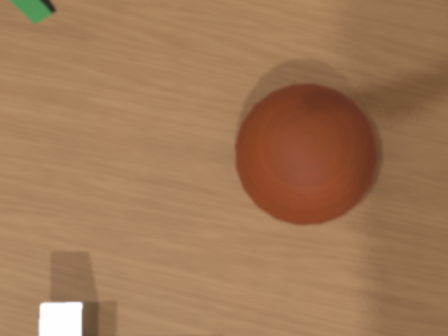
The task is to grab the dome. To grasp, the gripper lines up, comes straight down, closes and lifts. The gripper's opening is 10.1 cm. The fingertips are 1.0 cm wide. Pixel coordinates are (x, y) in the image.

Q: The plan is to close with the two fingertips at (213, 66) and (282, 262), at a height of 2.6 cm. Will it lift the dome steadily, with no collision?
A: No.
